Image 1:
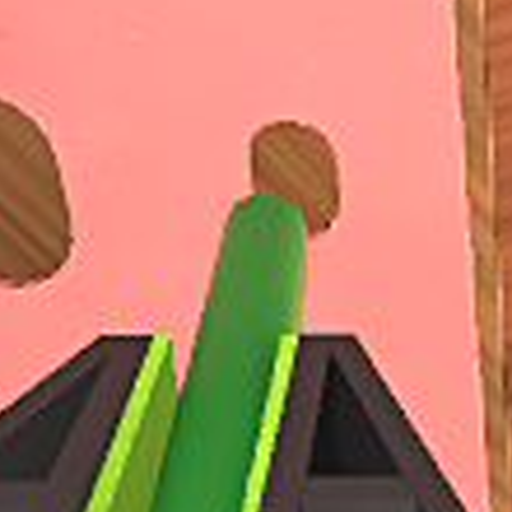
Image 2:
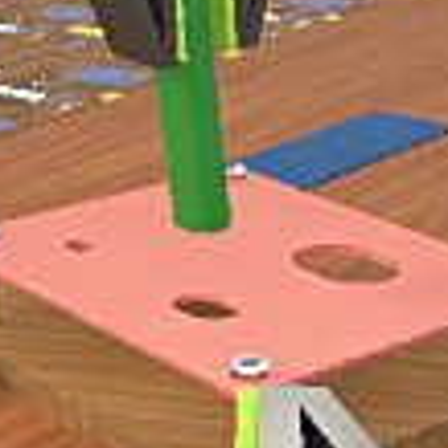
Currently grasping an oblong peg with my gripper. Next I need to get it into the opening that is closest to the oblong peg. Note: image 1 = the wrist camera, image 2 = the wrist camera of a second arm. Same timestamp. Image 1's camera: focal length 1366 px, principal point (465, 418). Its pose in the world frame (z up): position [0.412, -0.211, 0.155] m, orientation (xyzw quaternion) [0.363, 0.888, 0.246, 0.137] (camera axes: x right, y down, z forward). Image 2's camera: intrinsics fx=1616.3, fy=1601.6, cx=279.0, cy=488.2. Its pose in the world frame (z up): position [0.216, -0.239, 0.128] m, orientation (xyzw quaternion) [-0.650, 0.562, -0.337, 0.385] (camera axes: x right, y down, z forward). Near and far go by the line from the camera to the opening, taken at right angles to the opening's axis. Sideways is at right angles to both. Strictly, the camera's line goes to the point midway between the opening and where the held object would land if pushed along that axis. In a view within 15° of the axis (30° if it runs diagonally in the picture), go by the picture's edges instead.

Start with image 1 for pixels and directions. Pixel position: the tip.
(267, 249)
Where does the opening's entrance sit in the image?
(292, 182)
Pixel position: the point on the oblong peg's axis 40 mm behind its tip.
(218, 505)
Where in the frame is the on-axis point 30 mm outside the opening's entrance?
(232, 320)
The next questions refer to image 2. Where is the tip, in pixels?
(202, 223)
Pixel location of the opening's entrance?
(206, 305)
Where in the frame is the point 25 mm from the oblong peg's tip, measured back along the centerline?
(185, 76)
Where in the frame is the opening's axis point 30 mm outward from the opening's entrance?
(203, 133)
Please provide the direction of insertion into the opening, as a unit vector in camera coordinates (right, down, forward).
[0.00, 0.88, 0.48]
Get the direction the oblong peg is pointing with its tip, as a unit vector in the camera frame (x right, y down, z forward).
[0.09, 0.86, 0.51]
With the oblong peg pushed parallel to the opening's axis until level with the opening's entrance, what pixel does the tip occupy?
(203, 304)
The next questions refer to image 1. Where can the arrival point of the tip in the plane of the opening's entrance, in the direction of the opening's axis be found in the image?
(293, 188)
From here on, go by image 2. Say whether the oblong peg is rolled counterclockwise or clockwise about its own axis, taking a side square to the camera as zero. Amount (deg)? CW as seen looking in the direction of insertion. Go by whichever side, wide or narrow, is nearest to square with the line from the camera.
Can't tell exactly from this view: somewhere between 12° counterclockwise and 41° counterclockwise. I'd look again from closer, or from another side.
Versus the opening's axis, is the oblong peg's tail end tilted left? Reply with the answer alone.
yes
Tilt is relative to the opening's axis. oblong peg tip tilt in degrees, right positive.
5
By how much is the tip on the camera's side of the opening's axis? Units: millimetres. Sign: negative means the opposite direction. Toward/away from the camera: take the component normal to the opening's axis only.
0
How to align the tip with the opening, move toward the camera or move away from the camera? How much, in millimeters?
0 mm
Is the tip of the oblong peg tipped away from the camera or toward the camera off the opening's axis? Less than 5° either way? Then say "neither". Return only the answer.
neither
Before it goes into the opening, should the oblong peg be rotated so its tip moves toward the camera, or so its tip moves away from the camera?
It should be rotated so its tip moves toward the camera.
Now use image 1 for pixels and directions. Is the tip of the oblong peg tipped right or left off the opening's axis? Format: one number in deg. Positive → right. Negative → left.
-6
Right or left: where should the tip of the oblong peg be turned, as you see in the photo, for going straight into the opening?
right
